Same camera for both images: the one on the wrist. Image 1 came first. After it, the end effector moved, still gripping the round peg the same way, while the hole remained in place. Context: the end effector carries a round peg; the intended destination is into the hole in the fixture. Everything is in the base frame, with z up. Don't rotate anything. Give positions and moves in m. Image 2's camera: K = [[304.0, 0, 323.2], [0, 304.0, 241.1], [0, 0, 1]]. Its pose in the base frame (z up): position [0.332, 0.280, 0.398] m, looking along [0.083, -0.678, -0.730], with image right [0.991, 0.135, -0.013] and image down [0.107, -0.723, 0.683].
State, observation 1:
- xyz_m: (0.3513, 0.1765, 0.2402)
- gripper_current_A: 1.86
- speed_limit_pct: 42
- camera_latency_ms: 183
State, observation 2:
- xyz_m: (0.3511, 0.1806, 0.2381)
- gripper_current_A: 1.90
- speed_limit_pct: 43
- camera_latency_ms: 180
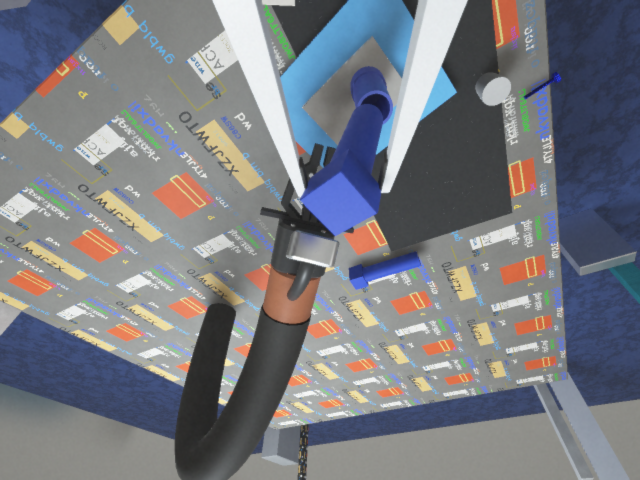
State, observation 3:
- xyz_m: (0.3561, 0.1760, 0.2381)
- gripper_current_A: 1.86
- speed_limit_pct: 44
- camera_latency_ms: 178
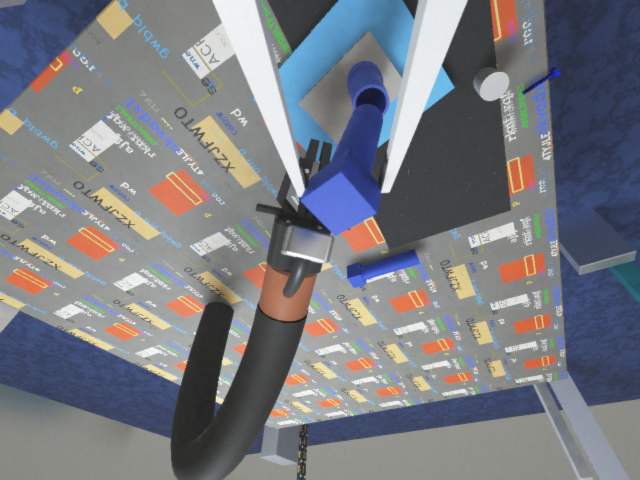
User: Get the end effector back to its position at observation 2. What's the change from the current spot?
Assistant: (-0.0050, 0.0046, 0.0000)
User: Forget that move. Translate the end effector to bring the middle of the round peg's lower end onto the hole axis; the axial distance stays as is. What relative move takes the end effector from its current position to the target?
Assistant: (0.0074, 0.0014, 0.0000)
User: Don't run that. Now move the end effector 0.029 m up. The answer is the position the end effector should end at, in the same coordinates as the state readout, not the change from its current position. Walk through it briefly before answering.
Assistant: Now at (0.3561, 0.1760, 0.2381)
Move by (0.0000, 0.0000, 0.0290)
x: 0.3561 + 0.0000 = 0.3561
y: 0.1760 + 0.0000 = 0.1760
z: 0.2381 + 0.0290 = 0.2671
Answer: (0.3561, 0.1760, 0.2671)
